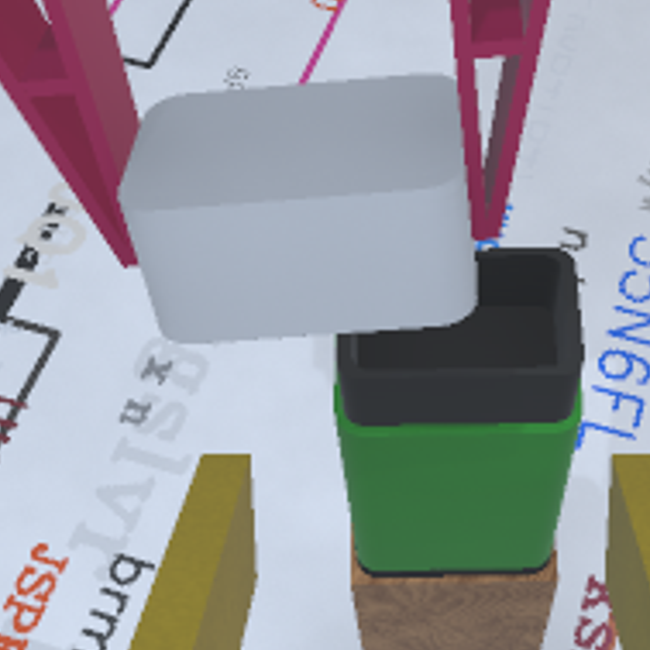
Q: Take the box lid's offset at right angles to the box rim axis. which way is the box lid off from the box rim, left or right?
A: left
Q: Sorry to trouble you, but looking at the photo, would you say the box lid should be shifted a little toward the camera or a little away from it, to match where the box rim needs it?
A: away
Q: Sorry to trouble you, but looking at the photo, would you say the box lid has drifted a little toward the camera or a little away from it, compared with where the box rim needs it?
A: toward
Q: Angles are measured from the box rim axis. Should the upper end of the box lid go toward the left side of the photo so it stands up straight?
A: No
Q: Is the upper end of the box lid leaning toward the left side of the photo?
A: Yes
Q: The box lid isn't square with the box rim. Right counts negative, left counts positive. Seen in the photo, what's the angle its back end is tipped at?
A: 4.2°
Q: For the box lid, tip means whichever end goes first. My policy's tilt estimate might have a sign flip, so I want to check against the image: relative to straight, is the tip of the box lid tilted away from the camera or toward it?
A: The tip is tilted toward the camera.
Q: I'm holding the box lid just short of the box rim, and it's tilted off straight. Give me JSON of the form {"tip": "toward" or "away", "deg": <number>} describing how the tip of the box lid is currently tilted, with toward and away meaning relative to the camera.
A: {"tip": "toward", "deg": 18.6}
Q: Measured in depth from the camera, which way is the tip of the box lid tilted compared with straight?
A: Toward the camera
